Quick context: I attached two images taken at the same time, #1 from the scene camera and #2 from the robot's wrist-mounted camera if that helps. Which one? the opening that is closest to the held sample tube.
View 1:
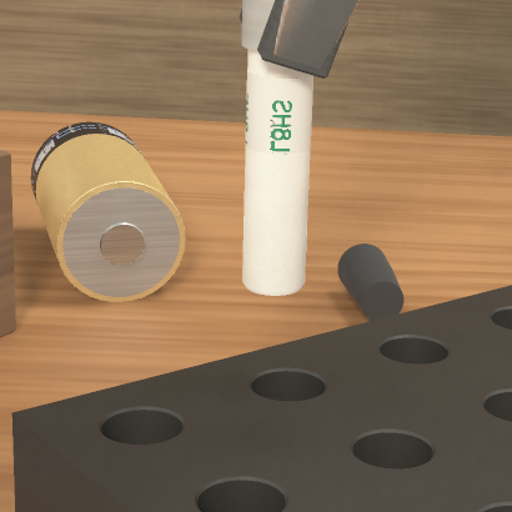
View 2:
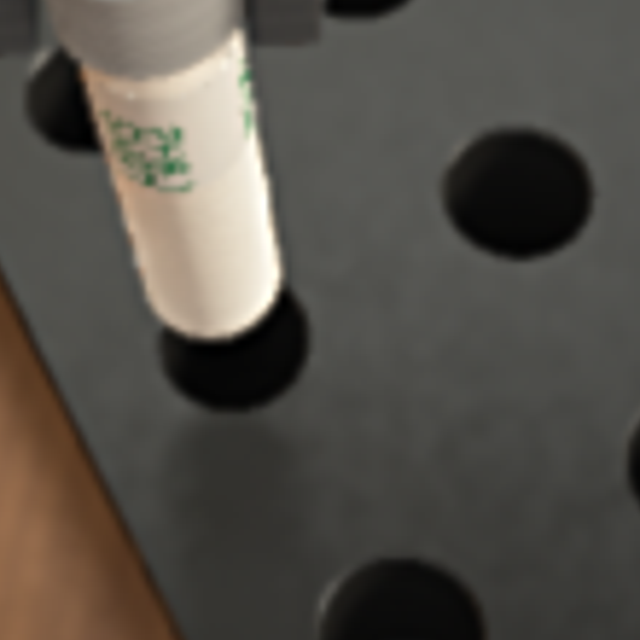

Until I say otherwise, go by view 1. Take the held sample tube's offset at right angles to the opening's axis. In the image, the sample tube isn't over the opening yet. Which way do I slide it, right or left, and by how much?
Right, 3.3 mm
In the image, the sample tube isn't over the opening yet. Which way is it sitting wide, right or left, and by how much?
Left, 3.3 mm
